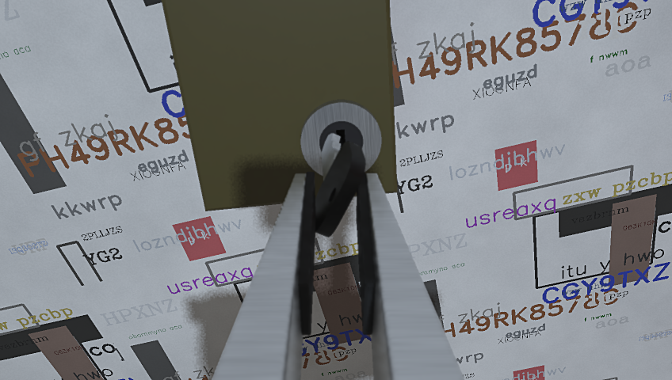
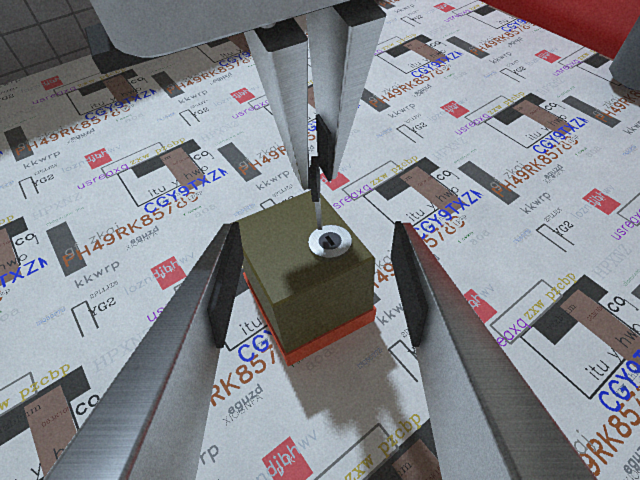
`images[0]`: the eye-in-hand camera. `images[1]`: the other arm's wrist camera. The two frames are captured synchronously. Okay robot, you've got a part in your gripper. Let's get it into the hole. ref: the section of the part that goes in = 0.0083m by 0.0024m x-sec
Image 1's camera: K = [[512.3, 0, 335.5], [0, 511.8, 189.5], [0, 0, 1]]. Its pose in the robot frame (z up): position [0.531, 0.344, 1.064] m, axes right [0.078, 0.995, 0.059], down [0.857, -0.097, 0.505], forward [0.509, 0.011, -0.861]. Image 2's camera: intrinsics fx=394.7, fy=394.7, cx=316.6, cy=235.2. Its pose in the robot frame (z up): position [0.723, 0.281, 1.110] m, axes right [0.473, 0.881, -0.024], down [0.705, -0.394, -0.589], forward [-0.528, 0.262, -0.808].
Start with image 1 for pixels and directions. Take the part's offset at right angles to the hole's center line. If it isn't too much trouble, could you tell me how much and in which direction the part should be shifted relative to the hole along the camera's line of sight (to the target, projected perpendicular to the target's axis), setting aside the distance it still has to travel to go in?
4.4 mm away from the camera

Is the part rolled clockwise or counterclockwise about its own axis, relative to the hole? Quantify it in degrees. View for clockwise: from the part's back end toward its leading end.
31° clockwise

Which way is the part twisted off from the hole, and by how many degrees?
Clockwise, 31°

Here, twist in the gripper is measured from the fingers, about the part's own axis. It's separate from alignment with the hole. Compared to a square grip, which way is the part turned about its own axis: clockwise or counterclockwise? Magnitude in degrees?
26° clockwise
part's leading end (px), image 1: (330, 140)
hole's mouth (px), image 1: (341, 142)
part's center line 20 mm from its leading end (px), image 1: (333, 162)
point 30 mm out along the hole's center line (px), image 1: (347, 177)
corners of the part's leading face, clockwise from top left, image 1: (328, 134), (335, 138), (332, 145), (325, 142)
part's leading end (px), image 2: (320, 228)
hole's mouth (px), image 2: (330, 240)
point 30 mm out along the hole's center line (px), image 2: (326, 204)
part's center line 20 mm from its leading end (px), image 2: (318, 203)
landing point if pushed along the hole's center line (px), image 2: (321, 238)
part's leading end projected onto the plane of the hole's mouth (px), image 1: (329, 131)
